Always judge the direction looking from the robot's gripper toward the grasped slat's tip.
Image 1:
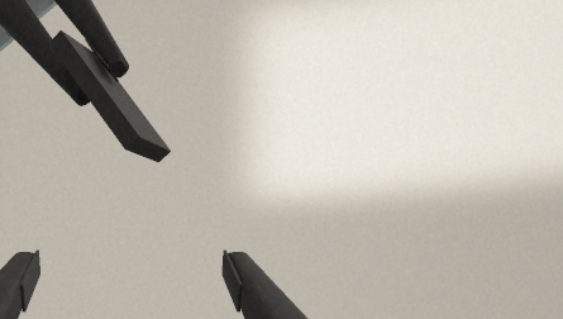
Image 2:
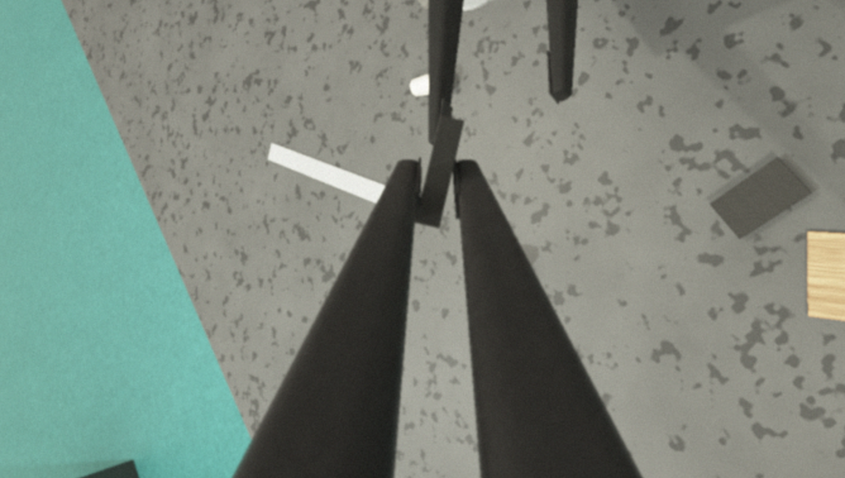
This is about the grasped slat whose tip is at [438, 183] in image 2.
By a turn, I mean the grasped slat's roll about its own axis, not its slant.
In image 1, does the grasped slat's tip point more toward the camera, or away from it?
Toward
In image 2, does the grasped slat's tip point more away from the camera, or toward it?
Away
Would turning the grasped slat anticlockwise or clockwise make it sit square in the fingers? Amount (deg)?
13.2 deg anticlockwise
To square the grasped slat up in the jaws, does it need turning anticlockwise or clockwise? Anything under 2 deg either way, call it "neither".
Anticlockwise
